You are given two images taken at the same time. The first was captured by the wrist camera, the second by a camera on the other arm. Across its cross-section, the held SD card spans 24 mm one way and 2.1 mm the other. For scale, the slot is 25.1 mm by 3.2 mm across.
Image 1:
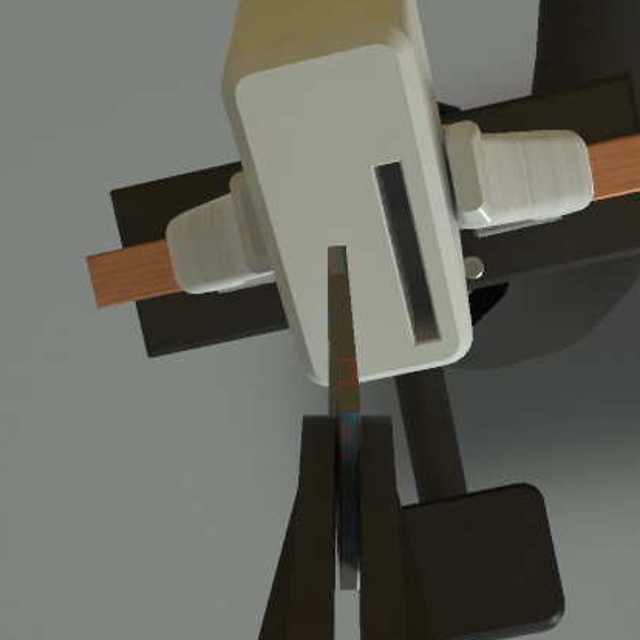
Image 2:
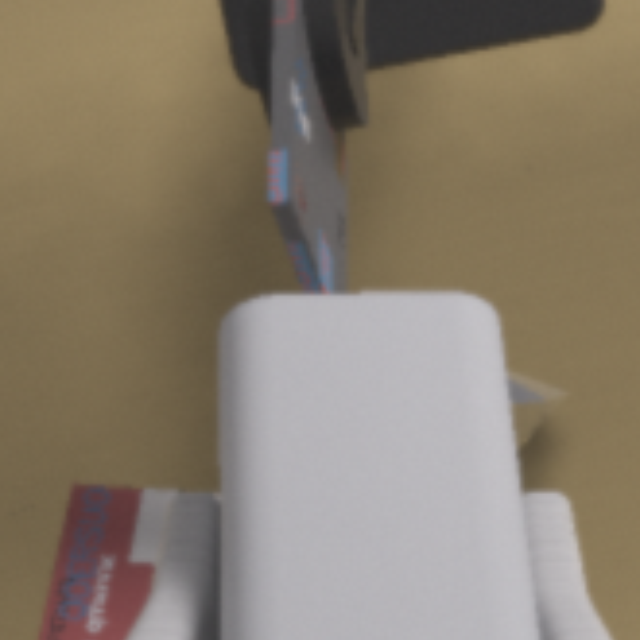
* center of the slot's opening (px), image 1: (407, 256)
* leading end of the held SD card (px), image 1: (336, 334)
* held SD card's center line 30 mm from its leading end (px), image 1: (349, 493)
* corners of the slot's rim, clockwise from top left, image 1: (373, 167), (399, 161), (439, 339), (415, 344)
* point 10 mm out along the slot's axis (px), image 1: (409, 293)
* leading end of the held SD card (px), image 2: (310, 283)
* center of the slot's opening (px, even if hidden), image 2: (419, 413)
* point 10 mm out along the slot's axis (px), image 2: (412, 330)
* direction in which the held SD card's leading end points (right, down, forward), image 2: [0.02, 0.75, -0.66]
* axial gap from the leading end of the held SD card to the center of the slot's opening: 15.8 mm
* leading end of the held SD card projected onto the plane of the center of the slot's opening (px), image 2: (317, 413)
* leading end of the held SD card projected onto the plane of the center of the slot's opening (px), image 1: (338, 274)

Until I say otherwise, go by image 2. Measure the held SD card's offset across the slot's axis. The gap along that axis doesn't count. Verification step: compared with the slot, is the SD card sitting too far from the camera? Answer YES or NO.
NO

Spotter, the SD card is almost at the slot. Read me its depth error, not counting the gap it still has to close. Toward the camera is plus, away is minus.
+1.0 mm

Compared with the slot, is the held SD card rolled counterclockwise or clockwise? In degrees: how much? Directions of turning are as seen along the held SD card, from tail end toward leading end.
clockwise, 13°

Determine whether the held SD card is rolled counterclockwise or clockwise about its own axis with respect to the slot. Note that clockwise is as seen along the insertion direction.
clockwise

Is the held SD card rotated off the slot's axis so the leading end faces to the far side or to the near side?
far side

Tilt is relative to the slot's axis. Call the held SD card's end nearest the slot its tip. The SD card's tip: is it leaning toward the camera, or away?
away
